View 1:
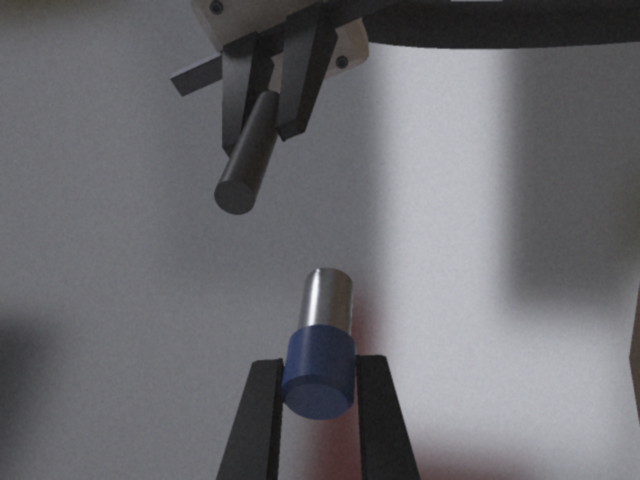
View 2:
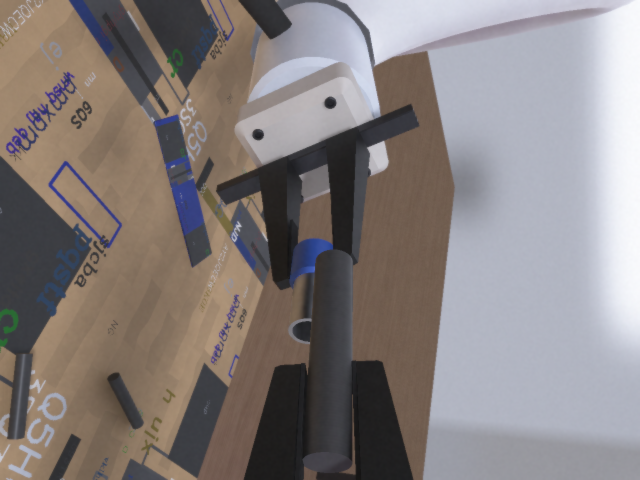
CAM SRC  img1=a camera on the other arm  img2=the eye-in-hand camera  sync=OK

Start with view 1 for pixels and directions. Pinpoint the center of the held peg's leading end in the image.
(234, 197)

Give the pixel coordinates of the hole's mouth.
(328, 285)

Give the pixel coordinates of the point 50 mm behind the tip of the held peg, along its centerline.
(270, 109)

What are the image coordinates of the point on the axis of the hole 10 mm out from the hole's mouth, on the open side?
(331, 259)

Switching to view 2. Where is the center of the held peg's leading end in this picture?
(334, 262)

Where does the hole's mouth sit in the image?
(308, 331)

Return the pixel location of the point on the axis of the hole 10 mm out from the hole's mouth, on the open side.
(306, 359)

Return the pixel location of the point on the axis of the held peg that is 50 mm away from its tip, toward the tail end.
(327, 450)

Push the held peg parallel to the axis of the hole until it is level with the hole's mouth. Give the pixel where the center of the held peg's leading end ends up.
(334, 256)

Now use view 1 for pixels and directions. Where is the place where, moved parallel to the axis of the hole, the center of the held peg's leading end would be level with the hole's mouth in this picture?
(232, 203)

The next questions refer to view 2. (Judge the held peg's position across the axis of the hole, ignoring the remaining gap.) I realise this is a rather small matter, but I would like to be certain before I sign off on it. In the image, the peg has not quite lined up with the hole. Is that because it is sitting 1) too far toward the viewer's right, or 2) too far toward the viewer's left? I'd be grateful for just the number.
1

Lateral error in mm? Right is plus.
5.7 mm

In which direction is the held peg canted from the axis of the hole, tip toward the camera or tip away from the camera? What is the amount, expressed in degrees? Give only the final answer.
Toward, 2 degrees

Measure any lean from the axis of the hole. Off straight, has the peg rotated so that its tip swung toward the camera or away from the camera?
Toward the camera

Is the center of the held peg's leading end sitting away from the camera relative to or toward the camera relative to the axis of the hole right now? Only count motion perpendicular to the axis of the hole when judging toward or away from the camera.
Toward
